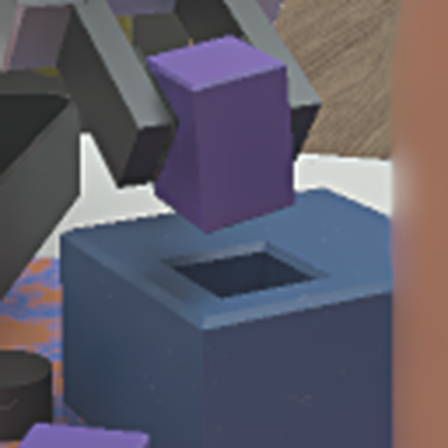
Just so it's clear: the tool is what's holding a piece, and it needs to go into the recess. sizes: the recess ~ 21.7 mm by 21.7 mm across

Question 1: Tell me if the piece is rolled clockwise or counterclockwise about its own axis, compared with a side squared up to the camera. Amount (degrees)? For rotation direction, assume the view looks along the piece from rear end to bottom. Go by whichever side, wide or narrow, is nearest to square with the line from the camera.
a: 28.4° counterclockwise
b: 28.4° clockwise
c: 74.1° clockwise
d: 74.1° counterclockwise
a
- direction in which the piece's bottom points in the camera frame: [0.08, 0.96, 0.28]
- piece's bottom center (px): (224, 203)
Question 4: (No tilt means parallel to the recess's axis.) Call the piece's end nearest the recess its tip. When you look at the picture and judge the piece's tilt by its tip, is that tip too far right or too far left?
The tip is too far right.
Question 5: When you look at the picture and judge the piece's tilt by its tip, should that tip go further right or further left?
The tip should go further left.
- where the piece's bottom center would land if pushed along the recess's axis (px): (224, 278)
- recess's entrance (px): (244, 268)
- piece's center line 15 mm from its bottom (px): (218, 128)
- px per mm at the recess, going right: 5.2
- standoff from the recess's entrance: 14.6 mm
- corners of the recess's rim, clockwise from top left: (167, 261), (263, 243), (323, 275), (223, 295)
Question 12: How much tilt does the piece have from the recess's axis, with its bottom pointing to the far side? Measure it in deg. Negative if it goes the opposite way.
8.9
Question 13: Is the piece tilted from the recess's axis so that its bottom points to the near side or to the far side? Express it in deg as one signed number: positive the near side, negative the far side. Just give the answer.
-8.9
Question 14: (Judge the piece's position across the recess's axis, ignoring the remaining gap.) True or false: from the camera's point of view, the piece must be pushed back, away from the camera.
True
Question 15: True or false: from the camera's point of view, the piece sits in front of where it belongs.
True
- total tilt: 9.7°
